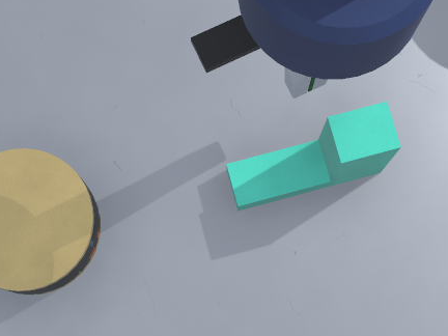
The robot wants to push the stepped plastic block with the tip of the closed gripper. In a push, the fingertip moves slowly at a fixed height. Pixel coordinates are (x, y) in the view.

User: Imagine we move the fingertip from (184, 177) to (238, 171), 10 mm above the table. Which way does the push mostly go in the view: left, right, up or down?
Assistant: right

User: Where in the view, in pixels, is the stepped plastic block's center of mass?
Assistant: (331, 155)

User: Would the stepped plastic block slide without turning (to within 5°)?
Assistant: Yes
